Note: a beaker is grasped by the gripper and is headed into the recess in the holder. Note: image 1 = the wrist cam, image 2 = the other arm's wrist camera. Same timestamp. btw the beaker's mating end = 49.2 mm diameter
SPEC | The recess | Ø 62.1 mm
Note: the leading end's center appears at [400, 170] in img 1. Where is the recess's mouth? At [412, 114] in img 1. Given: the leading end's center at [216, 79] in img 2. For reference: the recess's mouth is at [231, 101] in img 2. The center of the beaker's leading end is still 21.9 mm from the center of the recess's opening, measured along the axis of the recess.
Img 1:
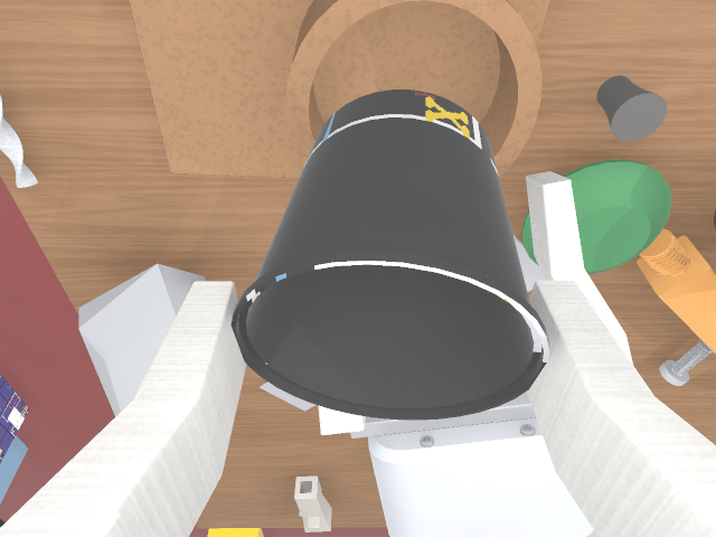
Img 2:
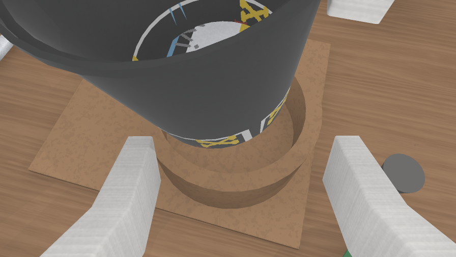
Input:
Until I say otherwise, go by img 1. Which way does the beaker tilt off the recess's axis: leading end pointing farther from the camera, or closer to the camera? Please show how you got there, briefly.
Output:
Leading end at [400, 170]
50 mm back along its center line: [387, 325]
If it were straight, that would be at [419, 305]
The difference has a component of 17.8 px farther from the camera
At about 3.21 px/mm, that's 17.8 / 3.21 = 5.5 mm
Its rear end leans asin(5.5 / 50) = 6° that way, so its leading end points closer to the camera
Final answer: Closer
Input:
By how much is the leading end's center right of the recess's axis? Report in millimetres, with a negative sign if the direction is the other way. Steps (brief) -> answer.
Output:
Leading end at [400, 170], recess at [412, 114]
Gap along the axis ≈ 21.9 mm
Pushed straight in, it lands at [395, 132]
Its miss has a component of 19.7 px left
Scale that way ≈ 3.33 px/mm
Offset = 19.7 / 3.33 = 5.9 mm
Final answer: -5.9
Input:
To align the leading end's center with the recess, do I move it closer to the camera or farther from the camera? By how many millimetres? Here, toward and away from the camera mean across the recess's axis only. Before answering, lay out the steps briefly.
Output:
Img 1: leading end at [400, 170], recess at [412, 114]
Img 2: leading end at [216, 79], recess at [231, 101]
Let g be the gap along the axis, d the offset away from img 1's camera, and s the offset to the right in img 1
s ≈ -5.9 mm
In img 1 it looks 13.6 mm out along the axis: 0.45 g + 0.89 d + 0.04 s = 13.6
In img 2 it looks 7.3 mm out along the axis: 0.52 g - 0.85 d + 0.05 s = 7.3
Solving: g = 21.9 mm, d = 4.5 mm
Final answer: 4.5 mm closer
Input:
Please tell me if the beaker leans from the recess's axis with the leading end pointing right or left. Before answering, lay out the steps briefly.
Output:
Leading end at [400, 170]
50 mm back along its center line: [387, 325]
If it were straight, that would be at [419, 305]
The difference has a component of 36.6 px left
At about 4.85 px/mm, that's 36.6 / 4.85 = 7.5 mm
Its rear end leans asin(7.5 / 50) = 9° that way, so its leading end points right
Final answer: Right
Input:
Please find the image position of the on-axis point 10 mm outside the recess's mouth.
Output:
[415, 130]
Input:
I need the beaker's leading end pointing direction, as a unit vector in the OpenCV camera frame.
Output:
[0.11, -0.78, 0.62]
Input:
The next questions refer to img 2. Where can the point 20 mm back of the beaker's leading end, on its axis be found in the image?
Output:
[204, 44]
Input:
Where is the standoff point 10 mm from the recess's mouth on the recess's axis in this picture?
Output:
[232, 88]
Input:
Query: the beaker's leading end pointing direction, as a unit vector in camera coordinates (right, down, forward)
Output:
[0.13, 0.34, 0.93]
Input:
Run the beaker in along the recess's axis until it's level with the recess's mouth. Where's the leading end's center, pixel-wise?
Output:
[217, 111]
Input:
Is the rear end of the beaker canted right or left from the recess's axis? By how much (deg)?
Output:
9° left
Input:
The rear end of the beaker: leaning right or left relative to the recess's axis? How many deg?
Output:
9° left
